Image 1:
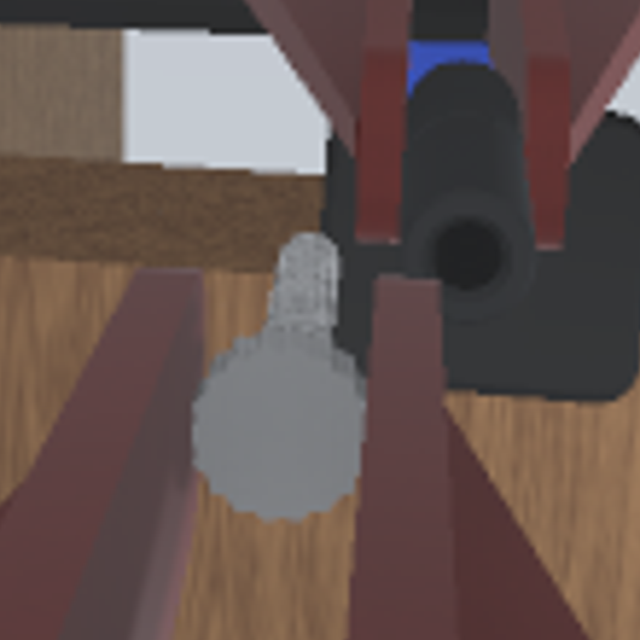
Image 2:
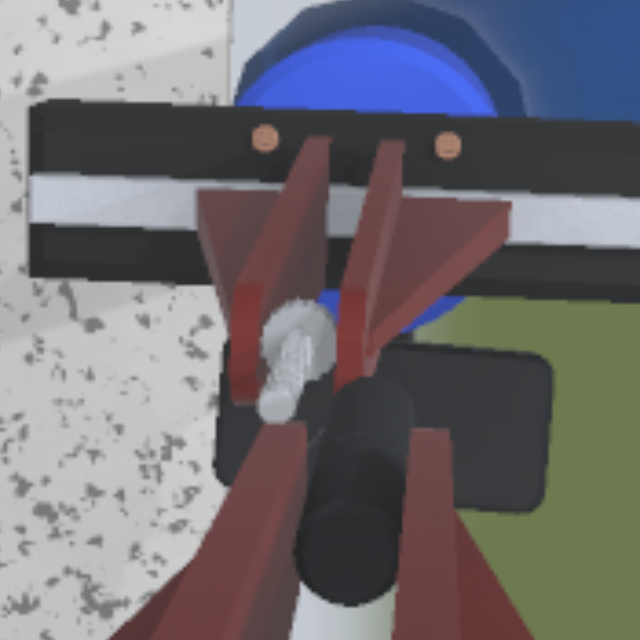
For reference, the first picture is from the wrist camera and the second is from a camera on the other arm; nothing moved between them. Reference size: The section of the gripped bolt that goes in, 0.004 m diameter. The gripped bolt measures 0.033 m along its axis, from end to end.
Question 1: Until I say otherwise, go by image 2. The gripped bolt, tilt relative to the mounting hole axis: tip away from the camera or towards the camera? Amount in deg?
0 degrees
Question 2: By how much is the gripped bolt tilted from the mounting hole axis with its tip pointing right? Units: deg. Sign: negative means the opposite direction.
0
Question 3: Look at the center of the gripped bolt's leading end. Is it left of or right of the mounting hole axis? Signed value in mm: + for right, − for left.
-9.8
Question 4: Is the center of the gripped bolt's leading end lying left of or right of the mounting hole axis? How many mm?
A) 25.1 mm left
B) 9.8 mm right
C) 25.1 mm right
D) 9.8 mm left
D
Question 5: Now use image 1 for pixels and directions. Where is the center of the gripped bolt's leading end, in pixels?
(309, 261)
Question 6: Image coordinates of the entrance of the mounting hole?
(467, 259)
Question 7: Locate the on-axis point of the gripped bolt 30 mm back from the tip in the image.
(284, 413)
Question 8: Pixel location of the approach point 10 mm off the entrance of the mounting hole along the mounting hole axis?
(469, 303)
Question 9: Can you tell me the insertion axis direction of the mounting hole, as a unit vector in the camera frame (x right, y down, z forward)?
[0.02, -0.20, 0.98]
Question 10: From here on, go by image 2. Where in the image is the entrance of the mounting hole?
(372, 417)
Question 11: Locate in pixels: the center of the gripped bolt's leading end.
(275, 407)
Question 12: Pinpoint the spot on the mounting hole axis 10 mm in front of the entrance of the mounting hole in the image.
(376, 393)
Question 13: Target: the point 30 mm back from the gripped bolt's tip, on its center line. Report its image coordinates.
(300, 343)
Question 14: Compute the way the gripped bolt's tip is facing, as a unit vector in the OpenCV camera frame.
[-0.03, 0.20, -0.98]
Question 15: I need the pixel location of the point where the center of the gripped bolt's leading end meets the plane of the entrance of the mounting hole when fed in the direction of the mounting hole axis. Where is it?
(275, 408)
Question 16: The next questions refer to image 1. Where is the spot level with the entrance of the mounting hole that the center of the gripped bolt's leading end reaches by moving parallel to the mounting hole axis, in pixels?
(310, 258)
